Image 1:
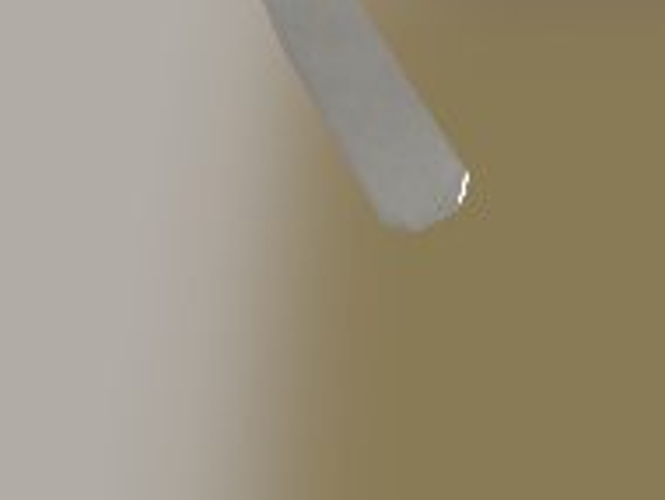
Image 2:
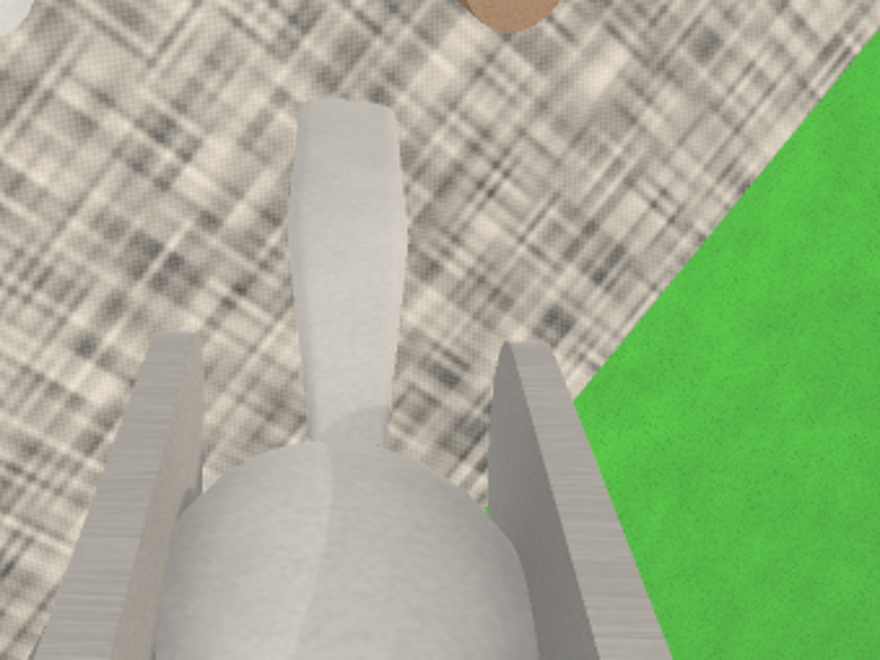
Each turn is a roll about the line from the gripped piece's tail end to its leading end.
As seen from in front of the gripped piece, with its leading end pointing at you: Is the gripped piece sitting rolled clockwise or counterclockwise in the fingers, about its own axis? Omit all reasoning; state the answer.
Counterclockwise
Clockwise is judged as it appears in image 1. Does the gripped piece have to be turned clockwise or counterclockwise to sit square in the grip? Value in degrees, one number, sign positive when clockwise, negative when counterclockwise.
5
